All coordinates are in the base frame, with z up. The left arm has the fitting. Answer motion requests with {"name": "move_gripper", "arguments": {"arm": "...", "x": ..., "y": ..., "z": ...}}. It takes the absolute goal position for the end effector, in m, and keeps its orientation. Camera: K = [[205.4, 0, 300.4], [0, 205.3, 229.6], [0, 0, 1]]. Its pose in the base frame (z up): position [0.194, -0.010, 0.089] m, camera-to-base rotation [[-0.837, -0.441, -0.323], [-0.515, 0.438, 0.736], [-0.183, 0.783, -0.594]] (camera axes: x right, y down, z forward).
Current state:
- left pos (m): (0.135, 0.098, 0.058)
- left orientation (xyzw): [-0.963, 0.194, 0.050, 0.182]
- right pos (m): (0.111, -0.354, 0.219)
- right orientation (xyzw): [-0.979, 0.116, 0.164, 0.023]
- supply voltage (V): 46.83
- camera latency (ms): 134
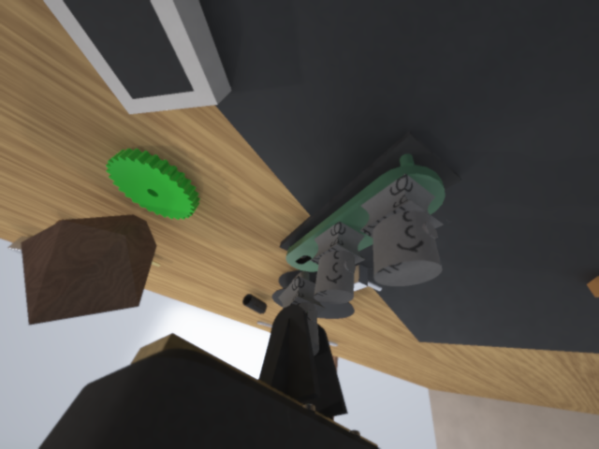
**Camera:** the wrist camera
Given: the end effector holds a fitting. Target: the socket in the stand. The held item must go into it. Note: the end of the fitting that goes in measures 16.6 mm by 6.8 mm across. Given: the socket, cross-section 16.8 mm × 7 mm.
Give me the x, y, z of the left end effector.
(0.135, 0.098, 0.058)

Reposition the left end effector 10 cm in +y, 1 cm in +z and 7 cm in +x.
{"name": "move_gripper", "arguments": {"arm": "left", "x": 0.205, "y": 0.198, "z": 0.068}}
